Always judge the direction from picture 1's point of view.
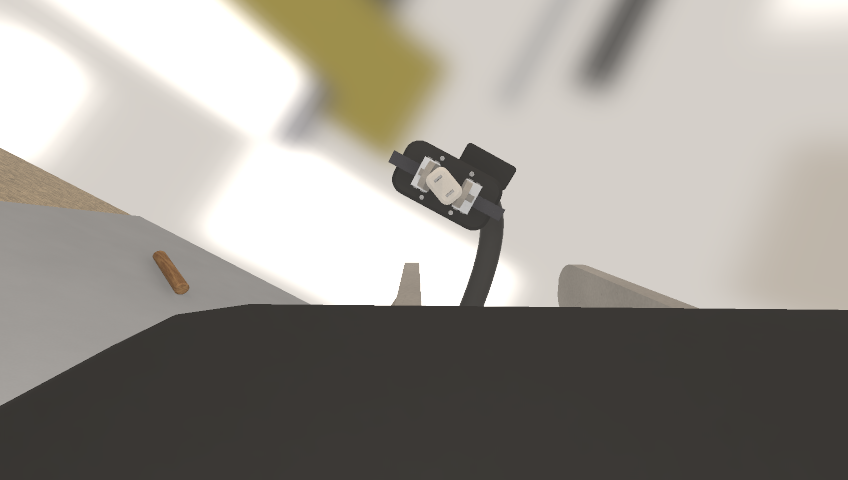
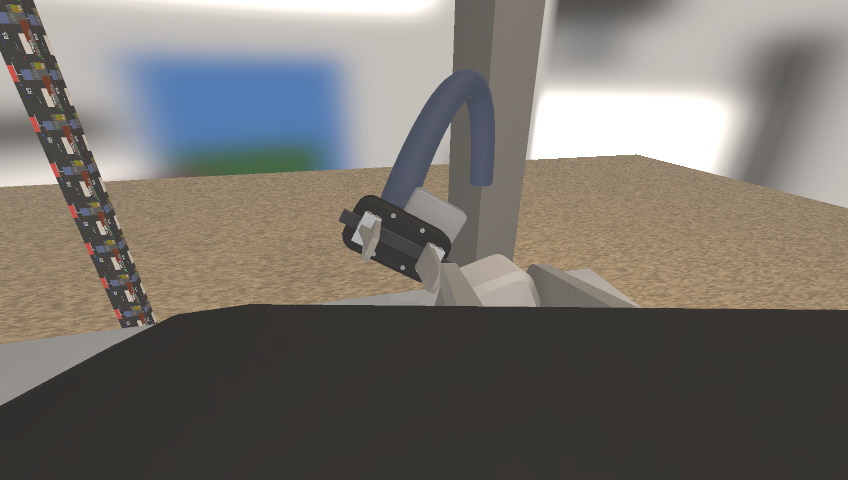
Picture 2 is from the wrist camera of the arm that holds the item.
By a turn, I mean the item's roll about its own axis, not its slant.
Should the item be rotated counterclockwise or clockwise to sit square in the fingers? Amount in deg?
Counterclockwise, 22.4 degrees
